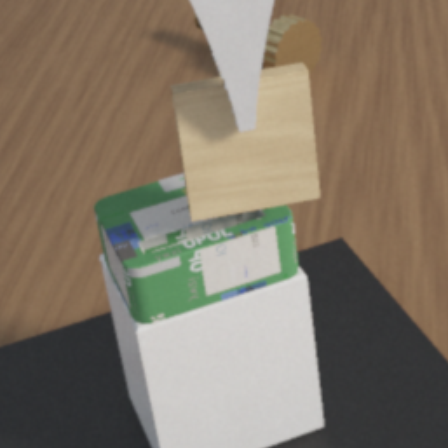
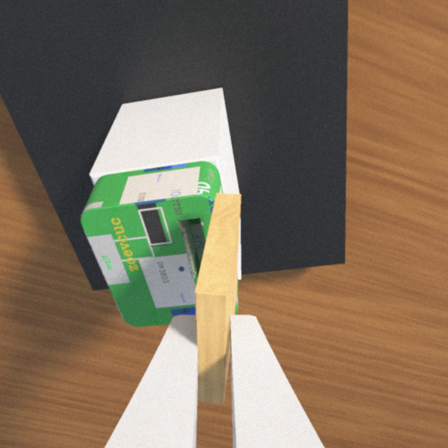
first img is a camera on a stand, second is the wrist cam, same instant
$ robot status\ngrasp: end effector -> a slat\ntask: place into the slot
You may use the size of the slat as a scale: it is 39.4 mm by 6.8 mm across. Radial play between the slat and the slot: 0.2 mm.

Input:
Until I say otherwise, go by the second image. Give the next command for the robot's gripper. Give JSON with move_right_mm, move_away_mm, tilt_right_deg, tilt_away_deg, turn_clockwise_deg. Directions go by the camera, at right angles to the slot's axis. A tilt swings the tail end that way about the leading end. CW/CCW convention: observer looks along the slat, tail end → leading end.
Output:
{"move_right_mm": -8.4, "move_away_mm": 16.6, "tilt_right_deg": 5, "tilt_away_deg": 1, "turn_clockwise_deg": -10}
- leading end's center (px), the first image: (254, 204)
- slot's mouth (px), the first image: (201, 228)
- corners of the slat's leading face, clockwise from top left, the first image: (189, 211), (314, 188), (320, 198), (192, 221)
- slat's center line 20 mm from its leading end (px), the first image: (247, 145)
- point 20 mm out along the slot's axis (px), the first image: (193, 174)
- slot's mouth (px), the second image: (200, 266)
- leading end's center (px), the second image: (227, 249)
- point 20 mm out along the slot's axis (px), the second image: (196, 307)
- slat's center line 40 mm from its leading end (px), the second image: (212, 349)
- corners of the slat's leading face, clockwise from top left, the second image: (216, 192), (241, 193), (236, 297), (216, 295)
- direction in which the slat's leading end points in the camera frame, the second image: [0.11, -0.64, 0.76]
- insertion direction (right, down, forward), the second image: [0.03, -0.66, 0.75]
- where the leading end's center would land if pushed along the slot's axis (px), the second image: (227, 229)
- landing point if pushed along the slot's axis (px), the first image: (258, 233)
